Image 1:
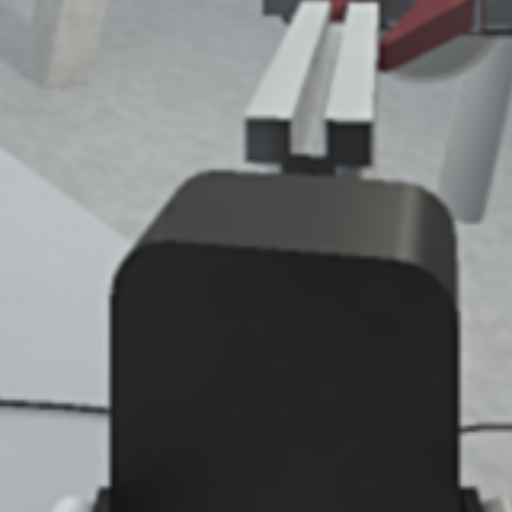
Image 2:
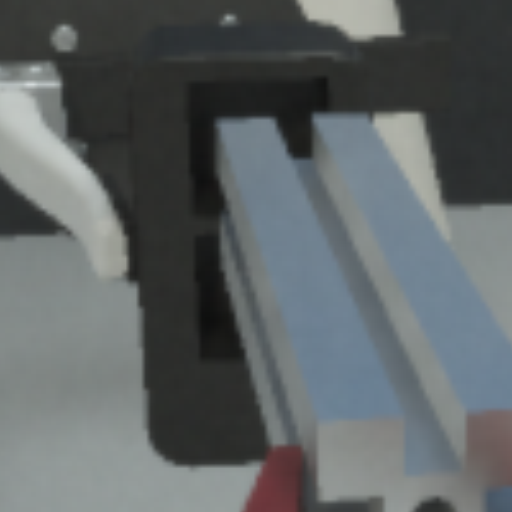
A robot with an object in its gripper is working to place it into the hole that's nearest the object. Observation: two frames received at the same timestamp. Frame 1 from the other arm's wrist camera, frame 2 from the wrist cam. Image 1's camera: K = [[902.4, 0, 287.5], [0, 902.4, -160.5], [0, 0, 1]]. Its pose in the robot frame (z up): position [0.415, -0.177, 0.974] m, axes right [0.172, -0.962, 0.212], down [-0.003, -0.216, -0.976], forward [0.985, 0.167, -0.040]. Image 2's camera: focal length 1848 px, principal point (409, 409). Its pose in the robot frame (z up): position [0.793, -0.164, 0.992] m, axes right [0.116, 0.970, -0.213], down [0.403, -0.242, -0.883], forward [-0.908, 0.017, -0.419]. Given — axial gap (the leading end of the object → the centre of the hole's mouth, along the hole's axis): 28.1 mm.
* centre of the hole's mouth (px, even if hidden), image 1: (301, 286)
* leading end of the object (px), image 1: (308, 182)
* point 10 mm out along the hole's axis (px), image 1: (312, 250)
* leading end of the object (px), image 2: (293, 190)
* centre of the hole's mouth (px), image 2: (260, 148)
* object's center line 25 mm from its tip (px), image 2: (318, 249)
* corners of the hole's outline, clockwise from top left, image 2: (186, 81), (328, 77), (330, 213), (192, 217)
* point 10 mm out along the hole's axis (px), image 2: (263, 167)
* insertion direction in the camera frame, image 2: [-0.12, -0.41, 0.91]
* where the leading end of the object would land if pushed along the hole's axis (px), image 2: (282, 133)
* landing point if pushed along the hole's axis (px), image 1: (274, 266)

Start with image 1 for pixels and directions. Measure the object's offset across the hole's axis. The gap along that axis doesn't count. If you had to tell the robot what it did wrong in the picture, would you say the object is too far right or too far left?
I'd say it's too far left.

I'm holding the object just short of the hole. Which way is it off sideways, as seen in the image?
Left.

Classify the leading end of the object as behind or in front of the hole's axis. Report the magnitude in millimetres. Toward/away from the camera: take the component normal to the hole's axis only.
in front, 0.9 mm

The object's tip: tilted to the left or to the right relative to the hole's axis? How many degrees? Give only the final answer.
right, 4 degrees

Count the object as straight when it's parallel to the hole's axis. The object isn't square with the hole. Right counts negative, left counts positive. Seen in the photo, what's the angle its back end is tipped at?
4°
